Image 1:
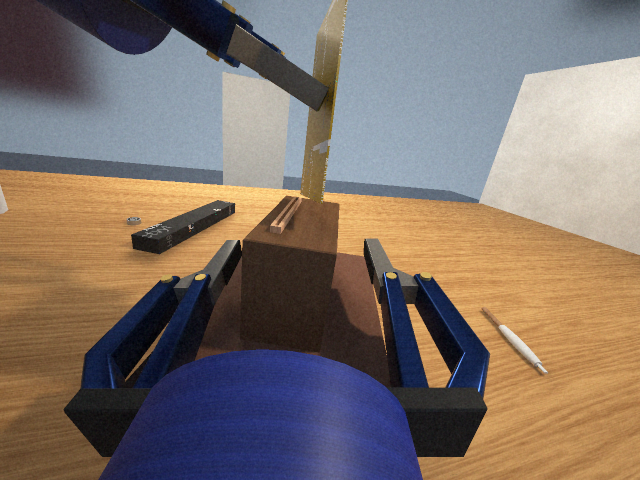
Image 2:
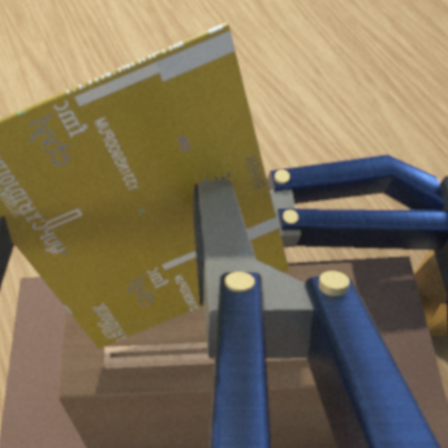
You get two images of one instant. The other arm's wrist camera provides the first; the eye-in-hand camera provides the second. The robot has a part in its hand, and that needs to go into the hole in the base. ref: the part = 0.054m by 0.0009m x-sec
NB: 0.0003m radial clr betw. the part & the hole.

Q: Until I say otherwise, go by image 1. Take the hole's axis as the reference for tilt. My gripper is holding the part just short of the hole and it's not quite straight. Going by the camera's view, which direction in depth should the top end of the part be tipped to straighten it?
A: Toward the camera
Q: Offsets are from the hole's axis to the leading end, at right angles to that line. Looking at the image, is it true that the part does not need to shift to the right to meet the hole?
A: Yes
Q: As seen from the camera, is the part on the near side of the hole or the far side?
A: far
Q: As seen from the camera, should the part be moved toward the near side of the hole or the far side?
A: near
